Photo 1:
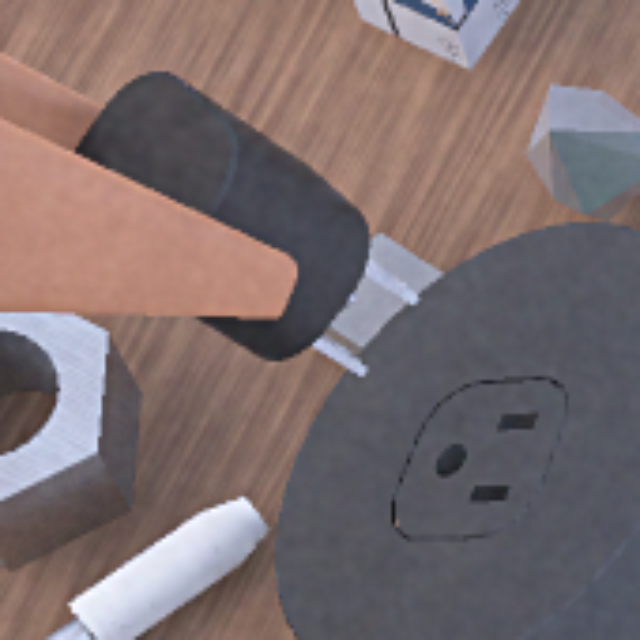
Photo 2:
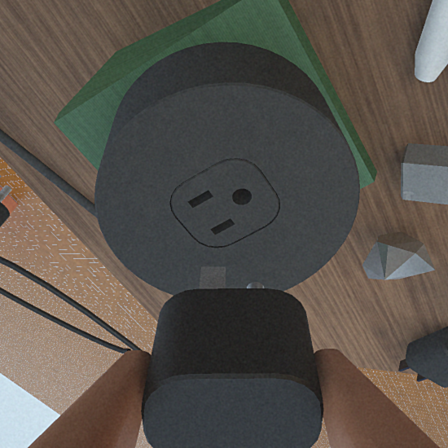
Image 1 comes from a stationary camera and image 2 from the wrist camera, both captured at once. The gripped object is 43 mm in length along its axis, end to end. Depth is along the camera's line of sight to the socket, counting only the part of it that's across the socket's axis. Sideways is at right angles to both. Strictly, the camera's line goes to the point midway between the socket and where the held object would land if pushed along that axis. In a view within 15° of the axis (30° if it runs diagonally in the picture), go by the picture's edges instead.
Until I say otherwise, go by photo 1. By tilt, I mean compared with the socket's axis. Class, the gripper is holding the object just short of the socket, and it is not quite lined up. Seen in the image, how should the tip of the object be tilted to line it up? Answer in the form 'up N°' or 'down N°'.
down 7°

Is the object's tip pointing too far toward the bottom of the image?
No

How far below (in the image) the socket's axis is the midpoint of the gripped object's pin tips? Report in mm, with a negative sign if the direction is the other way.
-5

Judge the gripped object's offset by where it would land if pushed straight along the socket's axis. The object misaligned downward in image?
No

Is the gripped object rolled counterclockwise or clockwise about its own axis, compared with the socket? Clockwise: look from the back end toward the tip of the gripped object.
Clockwise

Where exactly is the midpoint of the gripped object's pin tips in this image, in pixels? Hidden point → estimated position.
(366, 314)

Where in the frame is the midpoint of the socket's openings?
(479, 458)

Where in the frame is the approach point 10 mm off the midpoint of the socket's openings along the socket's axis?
(436, 422)

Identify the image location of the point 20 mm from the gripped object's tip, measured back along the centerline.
(266, 249)

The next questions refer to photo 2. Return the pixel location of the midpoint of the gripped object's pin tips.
(233, 287)

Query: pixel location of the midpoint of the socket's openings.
(225, 205)

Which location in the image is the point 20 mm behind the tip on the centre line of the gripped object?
(233, 340)

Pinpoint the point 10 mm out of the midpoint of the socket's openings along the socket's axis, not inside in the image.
(227, 224)

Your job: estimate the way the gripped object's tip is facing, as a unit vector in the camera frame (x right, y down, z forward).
[-0.02, -0.48, 0.88]

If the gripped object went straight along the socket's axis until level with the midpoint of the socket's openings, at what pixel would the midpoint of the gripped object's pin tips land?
(227, 219)

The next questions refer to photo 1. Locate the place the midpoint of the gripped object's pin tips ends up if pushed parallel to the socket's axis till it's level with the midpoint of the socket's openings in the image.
(501, 430)
